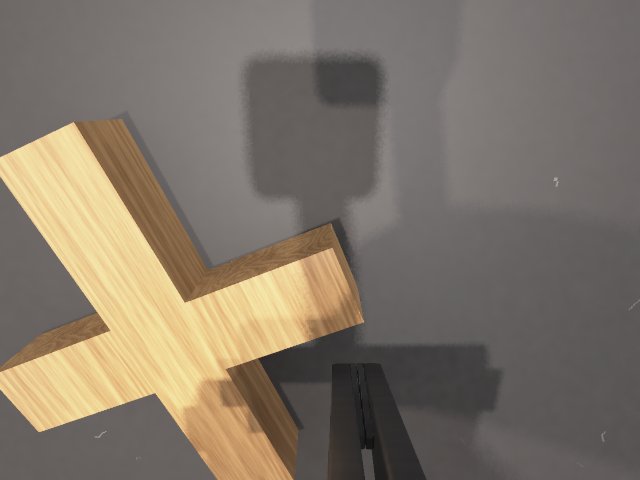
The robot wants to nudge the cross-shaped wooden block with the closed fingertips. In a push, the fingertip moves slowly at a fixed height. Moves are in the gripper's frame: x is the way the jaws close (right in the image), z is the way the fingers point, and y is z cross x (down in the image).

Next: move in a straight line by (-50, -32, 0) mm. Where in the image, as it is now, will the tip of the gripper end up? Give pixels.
(196, 285)

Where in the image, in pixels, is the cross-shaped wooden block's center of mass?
(182, 329)

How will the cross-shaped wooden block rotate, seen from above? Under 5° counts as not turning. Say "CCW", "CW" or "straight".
CCW
